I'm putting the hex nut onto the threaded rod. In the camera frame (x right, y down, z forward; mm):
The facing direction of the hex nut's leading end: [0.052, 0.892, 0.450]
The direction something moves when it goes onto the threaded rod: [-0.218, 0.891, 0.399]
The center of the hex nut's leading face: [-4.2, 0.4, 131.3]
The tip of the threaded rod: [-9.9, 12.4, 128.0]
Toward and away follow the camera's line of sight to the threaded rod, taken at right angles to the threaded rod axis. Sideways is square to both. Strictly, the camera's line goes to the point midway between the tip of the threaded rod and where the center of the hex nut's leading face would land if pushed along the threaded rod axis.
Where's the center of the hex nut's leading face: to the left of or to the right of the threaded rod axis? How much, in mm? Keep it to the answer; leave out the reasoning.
right, 3.1 mm
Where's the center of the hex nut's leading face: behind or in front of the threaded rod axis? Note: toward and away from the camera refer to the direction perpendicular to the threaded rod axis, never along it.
behind
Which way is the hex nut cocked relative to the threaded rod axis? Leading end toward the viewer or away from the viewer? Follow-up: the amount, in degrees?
away, 4 degrees
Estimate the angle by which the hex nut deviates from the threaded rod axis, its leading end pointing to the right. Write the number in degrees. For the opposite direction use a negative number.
15
